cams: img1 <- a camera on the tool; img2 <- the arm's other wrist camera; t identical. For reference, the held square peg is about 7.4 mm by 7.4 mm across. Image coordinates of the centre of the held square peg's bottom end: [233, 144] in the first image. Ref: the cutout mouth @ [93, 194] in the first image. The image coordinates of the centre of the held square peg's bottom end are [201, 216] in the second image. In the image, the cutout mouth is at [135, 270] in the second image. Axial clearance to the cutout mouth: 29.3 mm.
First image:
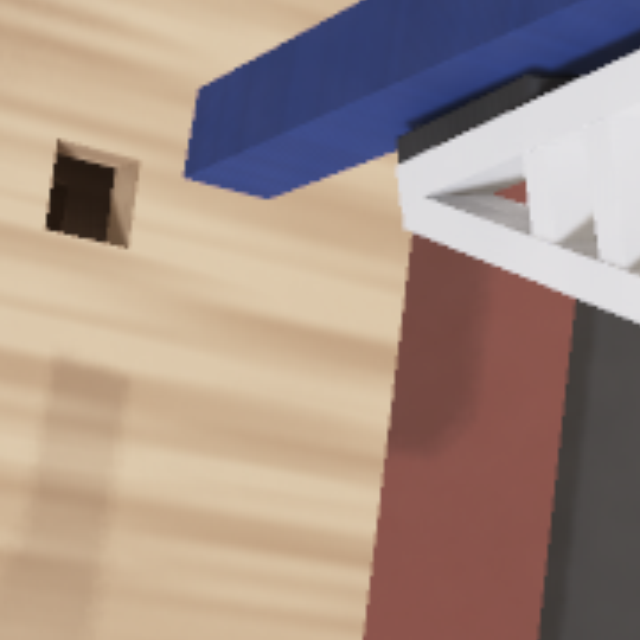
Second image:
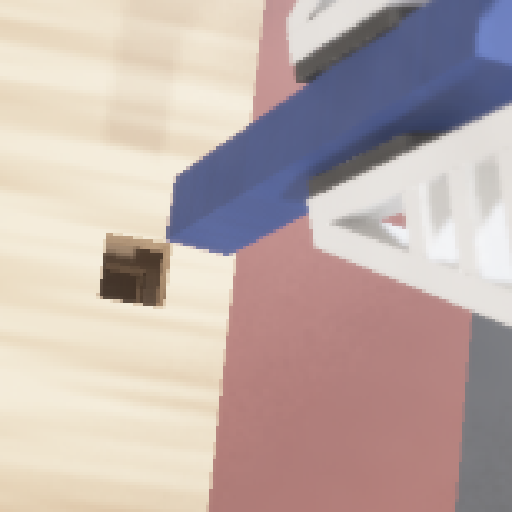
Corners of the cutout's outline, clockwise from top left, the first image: [57, 138], [140, 160], [128, 248], [44, 229]
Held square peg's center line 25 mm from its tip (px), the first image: [359, 86]
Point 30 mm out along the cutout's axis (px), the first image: [253, 146]
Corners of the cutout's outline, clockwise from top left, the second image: [106, 232], [171, 243], [164, 308], [98, 298]
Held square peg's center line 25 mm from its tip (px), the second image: [297, 157]
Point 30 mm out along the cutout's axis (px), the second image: [190, 213]
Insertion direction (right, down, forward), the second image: [-0.29, 0.14, 0.95]
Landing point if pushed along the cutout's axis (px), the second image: [146, 271]
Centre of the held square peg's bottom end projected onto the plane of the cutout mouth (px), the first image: [79, 191]
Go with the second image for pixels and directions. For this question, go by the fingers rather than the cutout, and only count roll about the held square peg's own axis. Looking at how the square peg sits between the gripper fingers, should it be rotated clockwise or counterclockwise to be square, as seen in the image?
Counterclockwise
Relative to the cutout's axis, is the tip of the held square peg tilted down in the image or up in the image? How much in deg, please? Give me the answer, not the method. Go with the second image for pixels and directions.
0 degrees
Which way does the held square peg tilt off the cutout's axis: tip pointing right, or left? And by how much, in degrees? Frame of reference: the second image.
8 degrees left
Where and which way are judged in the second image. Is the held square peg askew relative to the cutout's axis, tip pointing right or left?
Left
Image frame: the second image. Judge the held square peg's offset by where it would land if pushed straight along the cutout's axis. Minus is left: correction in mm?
-1.4 mm
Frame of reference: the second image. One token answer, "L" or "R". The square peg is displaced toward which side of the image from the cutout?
R
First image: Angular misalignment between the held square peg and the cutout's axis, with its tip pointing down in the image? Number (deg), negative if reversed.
3
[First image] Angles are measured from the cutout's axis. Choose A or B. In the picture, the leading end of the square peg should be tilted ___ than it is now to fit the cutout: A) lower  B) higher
B
